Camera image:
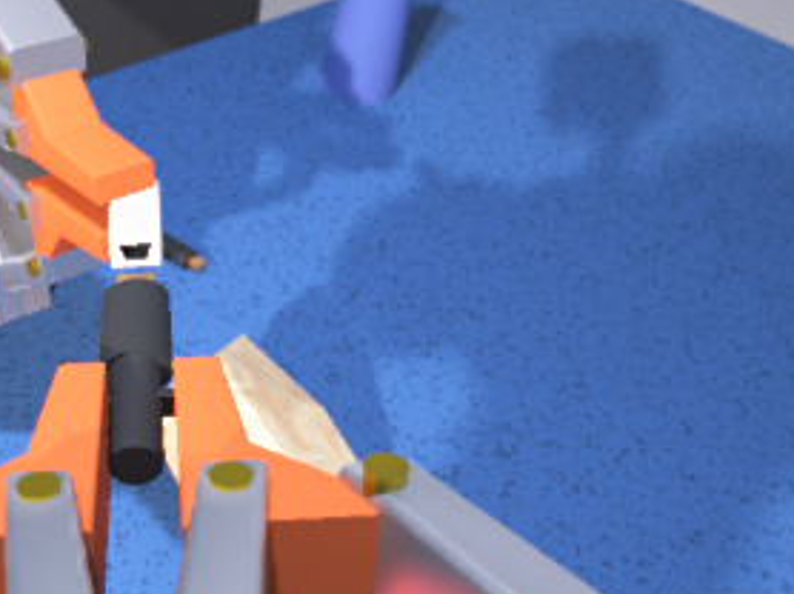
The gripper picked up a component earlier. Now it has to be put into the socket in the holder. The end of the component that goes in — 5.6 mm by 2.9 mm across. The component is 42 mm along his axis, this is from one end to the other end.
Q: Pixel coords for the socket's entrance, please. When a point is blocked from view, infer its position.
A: (135, 251)
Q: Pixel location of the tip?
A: (136, 281)
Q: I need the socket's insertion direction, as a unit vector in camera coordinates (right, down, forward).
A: [-0.03, -0.60, 0.80]
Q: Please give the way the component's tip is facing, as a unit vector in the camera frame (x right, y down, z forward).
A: [-0.03, -0.61, 0.79]
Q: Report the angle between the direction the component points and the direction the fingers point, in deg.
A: 7
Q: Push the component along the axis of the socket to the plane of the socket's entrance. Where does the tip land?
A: (136, 200)
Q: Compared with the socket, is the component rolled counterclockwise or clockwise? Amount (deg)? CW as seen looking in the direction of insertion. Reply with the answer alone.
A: 0 degrees
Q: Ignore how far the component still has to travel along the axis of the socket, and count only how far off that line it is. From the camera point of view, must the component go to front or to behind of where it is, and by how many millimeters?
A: To behind, 10.4 mm
